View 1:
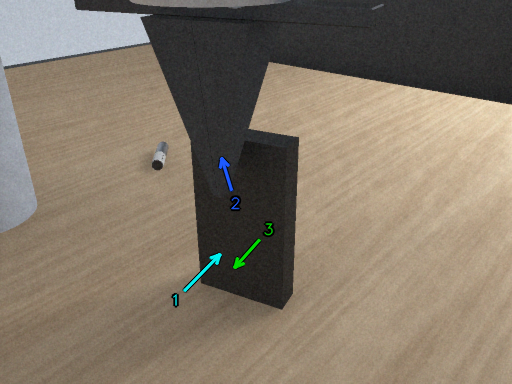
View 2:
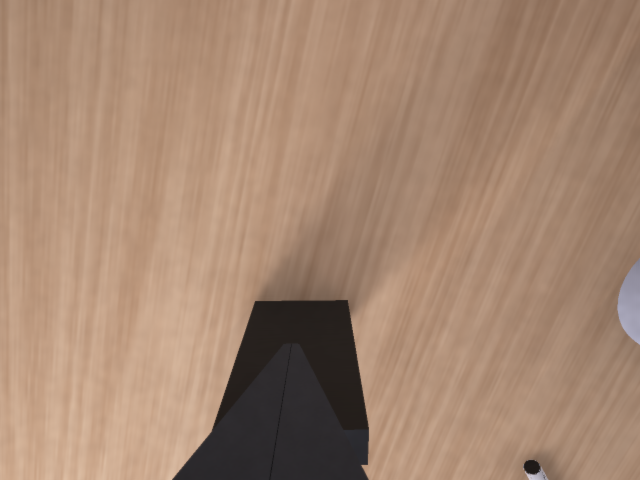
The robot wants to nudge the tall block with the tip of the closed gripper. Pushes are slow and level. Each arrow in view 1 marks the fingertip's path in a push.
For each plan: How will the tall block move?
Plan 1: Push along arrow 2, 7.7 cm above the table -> It starts to tip over.
